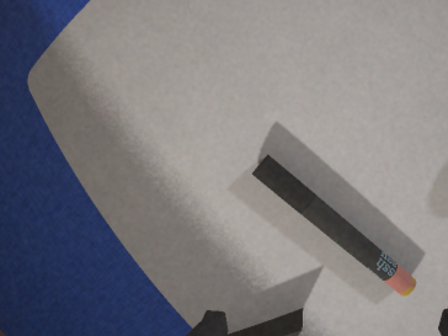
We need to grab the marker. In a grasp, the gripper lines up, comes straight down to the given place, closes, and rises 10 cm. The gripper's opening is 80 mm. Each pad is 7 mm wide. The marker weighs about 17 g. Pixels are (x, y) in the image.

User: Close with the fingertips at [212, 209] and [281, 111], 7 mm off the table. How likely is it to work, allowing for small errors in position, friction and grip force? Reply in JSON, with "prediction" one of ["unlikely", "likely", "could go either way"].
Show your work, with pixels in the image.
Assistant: Way in: clear.
Between the pads: nothing. They close 4 mm to the side of it.
Answer: {"prediction": "unlikely"}
